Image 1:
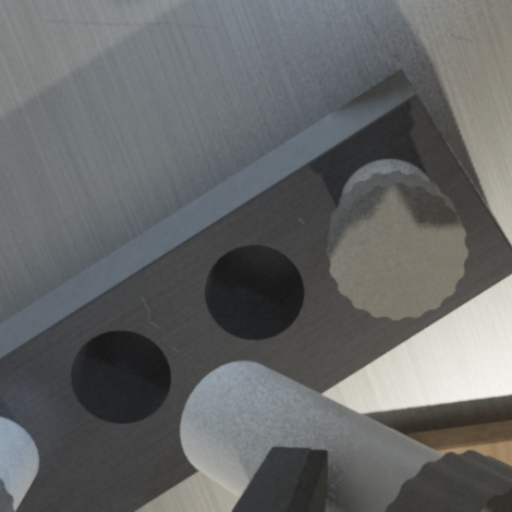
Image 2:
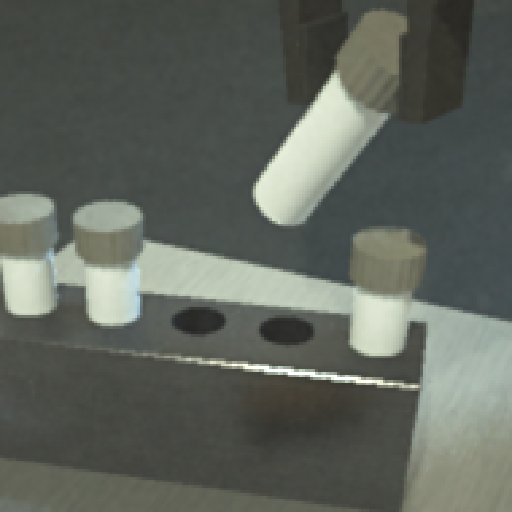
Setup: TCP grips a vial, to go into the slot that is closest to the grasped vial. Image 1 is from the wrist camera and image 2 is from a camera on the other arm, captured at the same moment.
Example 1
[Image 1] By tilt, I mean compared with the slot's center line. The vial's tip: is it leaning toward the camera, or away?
away
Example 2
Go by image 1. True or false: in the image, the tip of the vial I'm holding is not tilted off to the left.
False
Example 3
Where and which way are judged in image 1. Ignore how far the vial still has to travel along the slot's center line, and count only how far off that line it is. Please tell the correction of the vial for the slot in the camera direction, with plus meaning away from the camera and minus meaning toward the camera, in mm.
-6.3 mm
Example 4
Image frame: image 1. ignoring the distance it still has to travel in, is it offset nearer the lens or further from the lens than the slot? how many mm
further from the lens, 6.3 mm
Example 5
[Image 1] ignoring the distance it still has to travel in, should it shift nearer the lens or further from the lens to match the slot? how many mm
nearer the lens, 6.3 mm
